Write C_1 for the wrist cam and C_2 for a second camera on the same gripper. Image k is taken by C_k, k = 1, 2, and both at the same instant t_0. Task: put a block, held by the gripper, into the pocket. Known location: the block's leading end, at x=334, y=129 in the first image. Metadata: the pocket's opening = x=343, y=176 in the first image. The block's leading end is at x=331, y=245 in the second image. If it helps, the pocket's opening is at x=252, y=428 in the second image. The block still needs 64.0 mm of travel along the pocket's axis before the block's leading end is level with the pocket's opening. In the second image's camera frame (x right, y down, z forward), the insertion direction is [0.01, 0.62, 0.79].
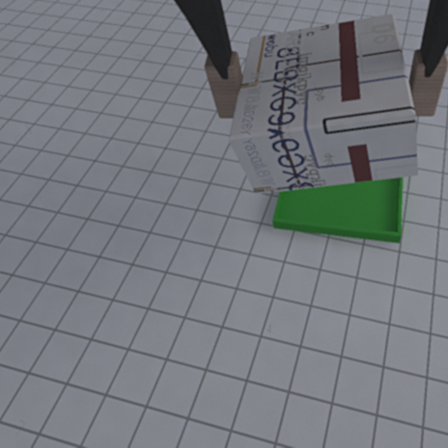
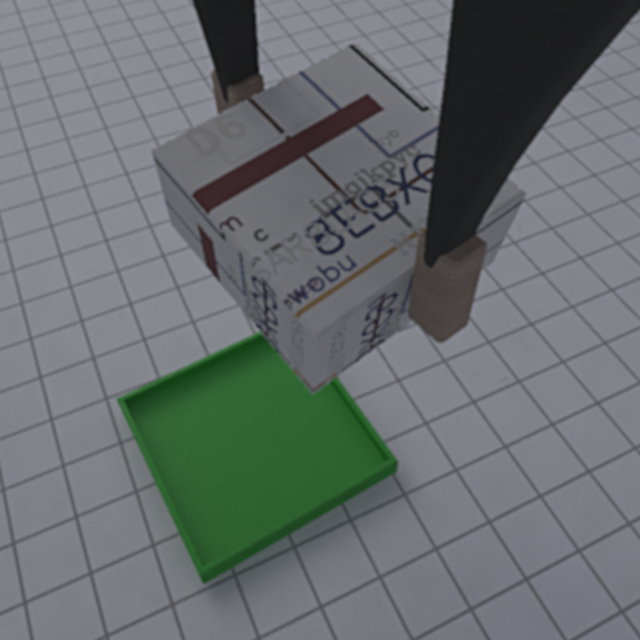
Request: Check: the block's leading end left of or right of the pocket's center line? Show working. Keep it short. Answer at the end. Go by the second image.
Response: Lower end at x=331, y=245, pocket at x=252, y=428
Gap along the axis ≈ 64.0 mm
Pushed straight in, it lands at x=333, y=392
Its miss has a component of 84.3 px right
Scale that way ≈ 3.38 px/mm
Offset = 84.3 / 3.38 = 24.9 mm
Final answer: right
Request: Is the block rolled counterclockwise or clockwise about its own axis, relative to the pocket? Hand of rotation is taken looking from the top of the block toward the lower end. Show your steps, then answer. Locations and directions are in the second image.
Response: Across its lower end, its midline runs from x=241, y=304 to x=413, y=193
Matched to the pocket, that would run from x=232, y=292 to x=422, y=203
So it's rolled about 8° counterclockwise
Final answer: counterclockwise
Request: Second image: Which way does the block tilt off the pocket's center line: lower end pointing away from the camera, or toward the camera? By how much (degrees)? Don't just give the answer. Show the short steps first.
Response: If it were straight, the block would be seen about 44° from end-on
It's seen about 34° from end-on
Its top leans 44 - 34 = 10° toward the camera, so its lower end points away from the camera
Final answer: away, 10 degrees
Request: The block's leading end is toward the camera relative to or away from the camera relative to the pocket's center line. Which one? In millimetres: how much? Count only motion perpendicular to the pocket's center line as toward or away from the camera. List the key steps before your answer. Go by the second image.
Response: The second image: lower end at x=331, y=245, pocket at x=252, y=428
The first image: lower end at x=334, y=129, pocket at x=343, y=176
Let g be the gap along the axis, d the offset away from the second image's camera, and s the offset to the right in the second image
s ≈ 25.0 mm
In the second image it looks 36.4 mm out along the axis: 0.49 g + 0.87 d - 0.11 s = 36.4
In the first image it looks 16.6 mm out along the axis: 0.59 g - 0.38 d - 0.71 s = 16.6
Solving: g = 64.0 mm, d = 9.0 mm
Final answer: away, 9.0 mm
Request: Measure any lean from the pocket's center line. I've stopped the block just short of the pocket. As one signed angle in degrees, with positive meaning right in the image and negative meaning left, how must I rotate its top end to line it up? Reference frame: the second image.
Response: -2°
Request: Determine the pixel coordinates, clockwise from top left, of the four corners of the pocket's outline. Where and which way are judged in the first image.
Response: x=297, y=130, x=401, y=140, x=397, y=232, x=276, y=218
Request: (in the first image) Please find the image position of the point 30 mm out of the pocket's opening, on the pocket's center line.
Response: x=344, y=137
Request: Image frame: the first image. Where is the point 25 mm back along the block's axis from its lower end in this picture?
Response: x=320, y=73
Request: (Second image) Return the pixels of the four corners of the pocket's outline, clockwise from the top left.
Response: x=123, y=399, x=291, y=320, x=389, y=459, x=202, y=566
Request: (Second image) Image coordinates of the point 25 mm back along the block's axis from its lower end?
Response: x=338, y=175
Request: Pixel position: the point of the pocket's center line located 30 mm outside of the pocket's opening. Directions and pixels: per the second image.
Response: x=240, y=372
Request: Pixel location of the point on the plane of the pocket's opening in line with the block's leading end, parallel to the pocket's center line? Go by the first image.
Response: x=333, y=220
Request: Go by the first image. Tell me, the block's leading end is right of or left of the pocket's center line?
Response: left
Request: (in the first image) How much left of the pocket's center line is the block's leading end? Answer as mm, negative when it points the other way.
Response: 4.4
